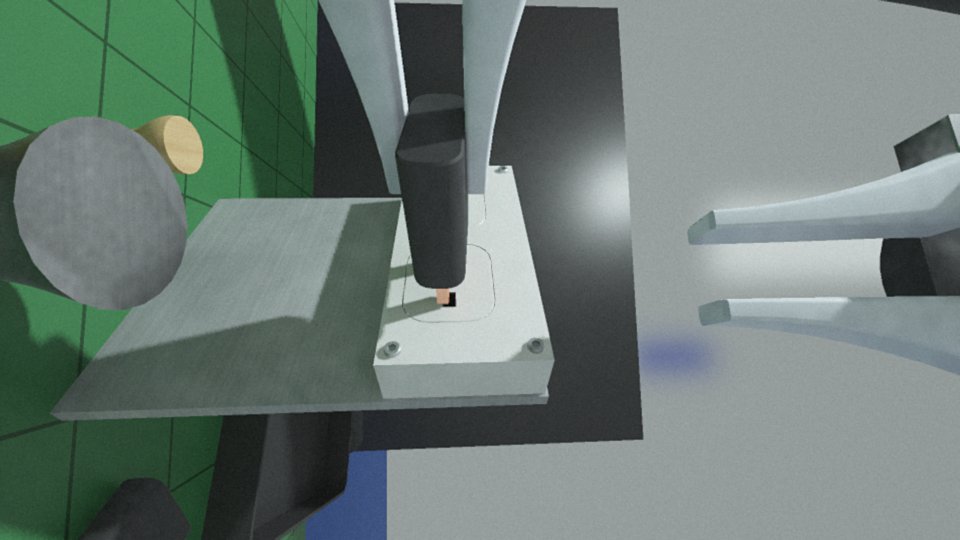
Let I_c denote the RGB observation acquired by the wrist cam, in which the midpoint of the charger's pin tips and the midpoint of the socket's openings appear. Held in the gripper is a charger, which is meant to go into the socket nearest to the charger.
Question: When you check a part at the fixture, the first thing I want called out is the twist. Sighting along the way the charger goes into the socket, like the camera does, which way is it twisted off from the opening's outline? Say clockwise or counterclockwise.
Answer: clockwise
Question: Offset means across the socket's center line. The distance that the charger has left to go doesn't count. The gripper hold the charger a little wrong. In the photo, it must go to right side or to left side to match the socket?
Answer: Right side
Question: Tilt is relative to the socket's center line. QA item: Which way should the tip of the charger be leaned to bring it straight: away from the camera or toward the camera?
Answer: The tip should be leaned 2.6° toward the camera.
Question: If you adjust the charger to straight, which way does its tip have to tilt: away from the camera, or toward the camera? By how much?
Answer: Toward the camera, 2.6 degrees
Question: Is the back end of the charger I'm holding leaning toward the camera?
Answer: Yes.
